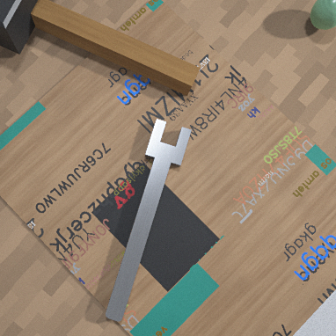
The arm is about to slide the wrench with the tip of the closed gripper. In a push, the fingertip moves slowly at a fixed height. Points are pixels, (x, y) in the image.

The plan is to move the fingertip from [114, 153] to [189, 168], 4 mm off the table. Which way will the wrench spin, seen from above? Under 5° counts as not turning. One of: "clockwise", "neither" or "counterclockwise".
clockwise
